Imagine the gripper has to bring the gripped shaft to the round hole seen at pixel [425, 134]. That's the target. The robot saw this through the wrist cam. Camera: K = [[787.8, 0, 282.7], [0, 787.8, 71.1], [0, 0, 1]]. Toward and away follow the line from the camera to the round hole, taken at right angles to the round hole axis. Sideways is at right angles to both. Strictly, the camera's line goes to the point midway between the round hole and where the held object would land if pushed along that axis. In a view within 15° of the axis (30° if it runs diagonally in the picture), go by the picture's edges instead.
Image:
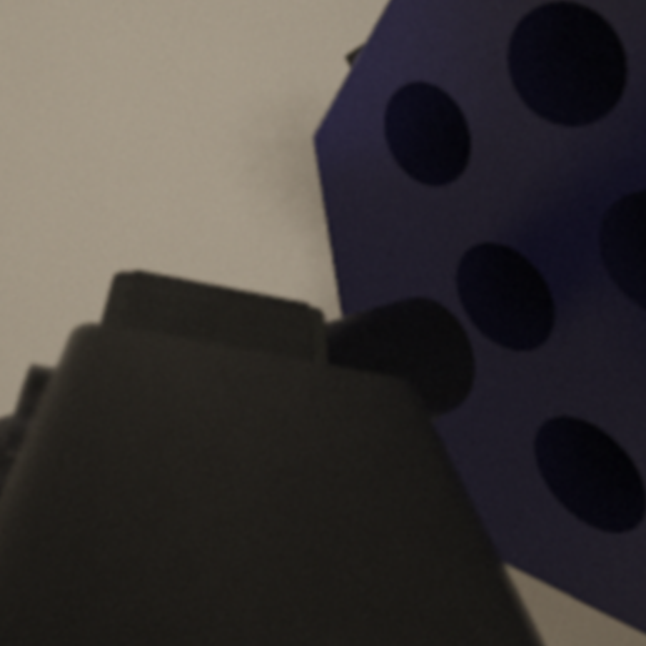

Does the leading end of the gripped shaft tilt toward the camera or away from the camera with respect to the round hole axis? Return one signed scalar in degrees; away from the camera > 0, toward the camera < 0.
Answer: 10

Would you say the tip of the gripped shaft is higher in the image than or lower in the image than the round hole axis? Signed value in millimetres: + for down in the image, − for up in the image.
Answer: 25

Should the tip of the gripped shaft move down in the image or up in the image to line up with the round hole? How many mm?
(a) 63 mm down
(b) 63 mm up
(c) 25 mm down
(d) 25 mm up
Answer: d

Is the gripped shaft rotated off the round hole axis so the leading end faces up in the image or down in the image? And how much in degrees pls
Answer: Down, 9 degrees
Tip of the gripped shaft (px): [425, 354]
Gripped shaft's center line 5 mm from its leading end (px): [402, 363]
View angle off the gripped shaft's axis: 38 degrees
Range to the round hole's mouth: 11.1 cm
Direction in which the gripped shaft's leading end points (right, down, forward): [0.70, 0.03, 0.71]
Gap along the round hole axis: 11 mm
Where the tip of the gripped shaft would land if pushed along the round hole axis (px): [473, 321]
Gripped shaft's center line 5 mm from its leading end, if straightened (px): [400, 371]
